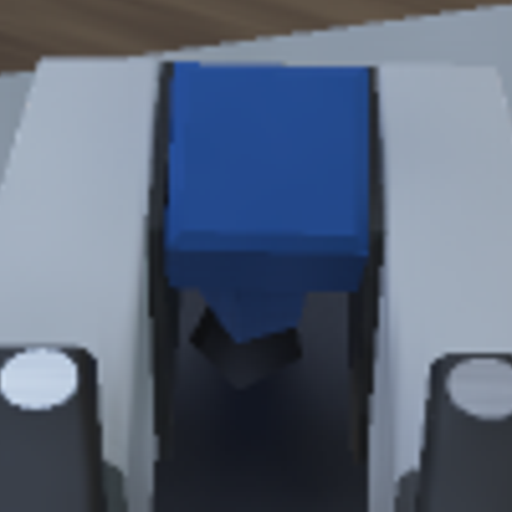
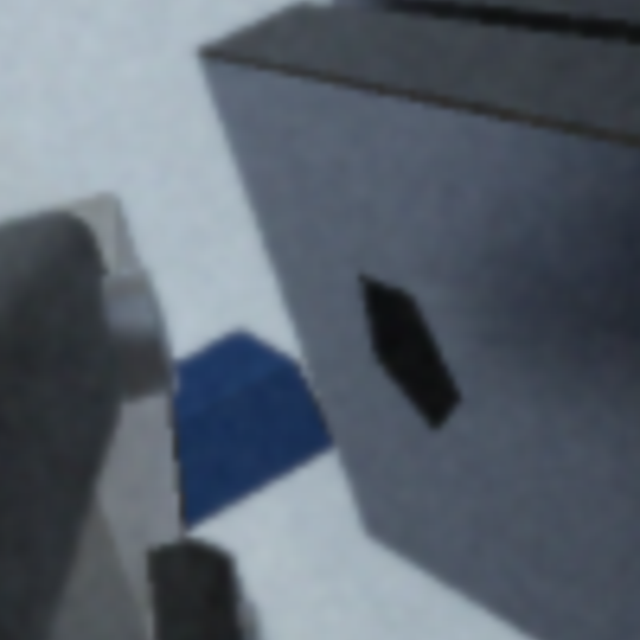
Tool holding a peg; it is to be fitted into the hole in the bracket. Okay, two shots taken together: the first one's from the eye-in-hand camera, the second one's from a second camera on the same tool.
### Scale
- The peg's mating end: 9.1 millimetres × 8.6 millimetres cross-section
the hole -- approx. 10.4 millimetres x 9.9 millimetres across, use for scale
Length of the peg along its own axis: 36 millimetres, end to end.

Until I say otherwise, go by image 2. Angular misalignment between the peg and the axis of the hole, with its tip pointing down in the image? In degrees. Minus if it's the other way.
-2
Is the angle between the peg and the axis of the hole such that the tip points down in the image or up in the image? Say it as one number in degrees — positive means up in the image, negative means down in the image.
2
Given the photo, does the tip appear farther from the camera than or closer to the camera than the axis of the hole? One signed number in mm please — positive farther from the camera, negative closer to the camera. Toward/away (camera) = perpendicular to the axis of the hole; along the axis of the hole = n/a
0
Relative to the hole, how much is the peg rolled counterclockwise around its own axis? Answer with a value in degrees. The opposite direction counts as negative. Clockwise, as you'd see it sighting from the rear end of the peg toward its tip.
-10
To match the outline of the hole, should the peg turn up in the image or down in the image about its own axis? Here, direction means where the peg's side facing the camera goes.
Up
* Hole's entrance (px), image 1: x=248, y=331
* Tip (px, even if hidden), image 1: x=254, y=294
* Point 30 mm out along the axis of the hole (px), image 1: x=251, y=197
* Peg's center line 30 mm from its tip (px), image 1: x=266, y=181
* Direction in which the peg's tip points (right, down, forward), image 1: [-0.03, 0.34, 0.94]
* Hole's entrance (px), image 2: x=408, y=351
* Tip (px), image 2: x=289, y=395
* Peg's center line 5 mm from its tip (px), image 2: x=216, y=435
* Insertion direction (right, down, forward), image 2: [0.88, -0.42, 0.20]
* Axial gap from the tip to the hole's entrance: 7 mm
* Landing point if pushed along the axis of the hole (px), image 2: x=398, y=339
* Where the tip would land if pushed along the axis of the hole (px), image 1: x=253, y=322
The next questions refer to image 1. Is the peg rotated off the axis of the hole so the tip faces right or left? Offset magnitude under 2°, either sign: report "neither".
neither
